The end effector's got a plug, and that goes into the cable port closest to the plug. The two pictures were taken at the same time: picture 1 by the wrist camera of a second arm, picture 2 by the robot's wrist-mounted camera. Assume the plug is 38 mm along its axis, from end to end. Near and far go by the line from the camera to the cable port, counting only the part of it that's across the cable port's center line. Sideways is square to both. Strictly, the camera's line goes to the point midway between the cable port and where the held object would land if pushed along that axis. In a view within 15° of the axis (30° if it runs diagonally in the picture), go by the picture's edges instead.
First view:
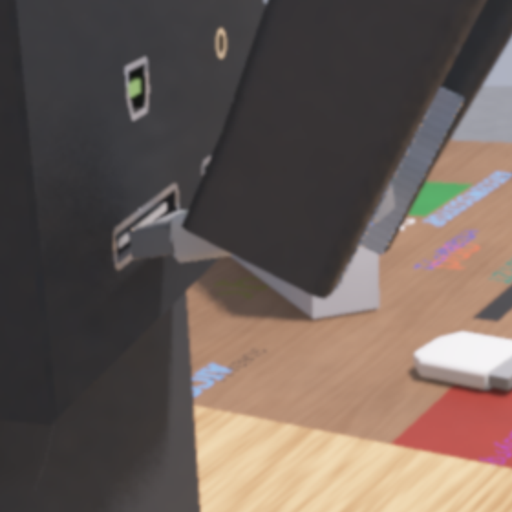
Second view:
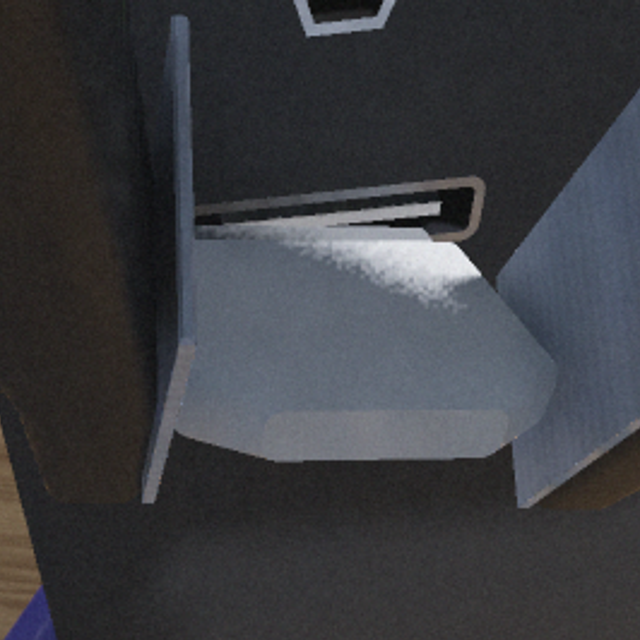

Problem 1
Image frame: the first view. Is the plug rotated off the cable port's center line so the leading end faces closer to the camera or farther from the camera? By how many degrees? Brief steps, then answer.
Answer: If it were straight, the plug would be seen about 70° from end-on
It's seen about 72° from end-on
Its tail end leans 72 - 70 = 2° farther from the camera, so its leading end points closer to the camera
Answer: 2 degrees closer

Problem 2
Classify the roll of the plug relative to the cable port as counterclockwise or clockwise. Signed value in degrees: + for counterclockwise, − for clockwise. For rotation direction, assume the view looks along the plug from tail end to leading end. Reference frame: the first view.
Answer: -9

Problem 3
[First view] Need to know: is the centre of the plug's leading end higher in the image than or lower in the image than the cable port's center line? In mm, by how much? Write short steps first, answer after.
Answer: Leading end at [156, 234], cable port at [147, 224]
Gap along the axis ≈ 3.6 mm
Pushed straight in, it lands at [136, 233]
Its miss has a component of 9.5 px down in the image
Scale that way ≈ 5.73 px/mm
Offset = 9.5 / 5.73 = 1.7 mm
Answer: 1.7 mm lower

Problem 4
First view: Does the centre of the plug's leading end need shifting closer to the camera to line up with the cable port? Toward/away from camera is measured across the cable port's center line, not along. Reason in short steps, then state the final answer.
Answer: The first view: leading end at [156, 234], cable port at [147, 224]
The second view: leading end at [286, 247], cable port at [331, 223]
Let g be the gap along the axis, d the offset away from the first view's camera, and s the offset downward in the first view
s ≈ 1.7 mm
In the first view it looks 1.5 mm out along the axis: 0.94 g + 0.35 d = 1.5
In the second view it looks -5.2 mm across the axis (right is positive): 0.83 d - 0.56 s = -5.2
Solving: g = 3.5 mm, d = -5.1 mm
Answer: No

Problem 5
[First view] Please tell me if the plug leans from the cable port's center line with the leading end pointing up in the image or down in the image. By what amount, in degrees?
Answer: 10 degrees down

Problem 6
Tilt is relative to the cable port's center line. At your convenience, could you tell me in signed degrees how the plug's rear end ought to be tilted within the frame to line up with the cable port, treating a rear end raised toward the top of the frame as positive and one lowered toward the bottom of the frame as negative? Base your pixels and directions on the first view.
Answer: -10°
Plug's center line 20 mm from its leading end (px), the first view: [272, 217]
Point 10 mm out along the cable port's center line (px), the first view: [202, 225]
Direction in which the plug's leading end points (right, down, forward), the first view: [-0.88, 0.12, 0.45]
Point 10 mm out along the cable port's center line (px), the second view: [346, 275]
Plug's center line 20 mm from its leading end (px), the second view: [331, 332]
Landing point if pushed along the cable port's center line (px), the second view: [282, 229]
